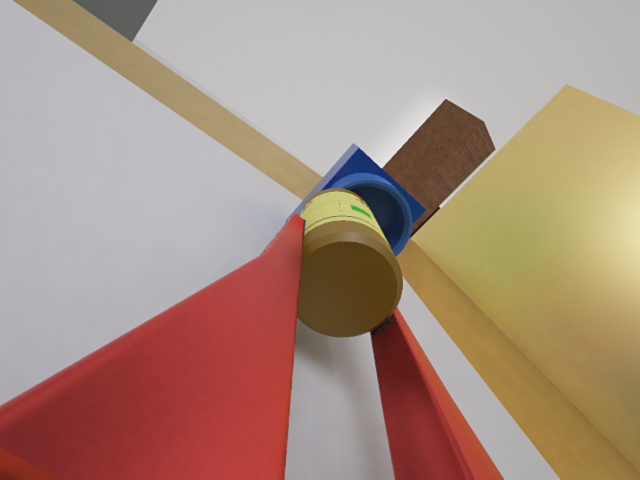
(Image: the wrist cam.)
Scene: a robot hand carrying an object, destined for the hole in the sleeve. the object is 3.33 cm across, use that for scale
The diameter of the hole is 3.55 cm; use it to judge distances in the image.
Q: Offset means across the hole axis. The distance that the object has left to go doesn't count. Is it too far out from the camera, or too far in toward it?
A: Too far in toward the camera, 5.1 mm.
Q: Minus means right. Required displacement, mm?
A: -13.1 mm
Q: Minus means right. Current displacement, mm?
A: 13.1 mm
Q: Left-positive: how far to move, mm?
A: -13.1 mm
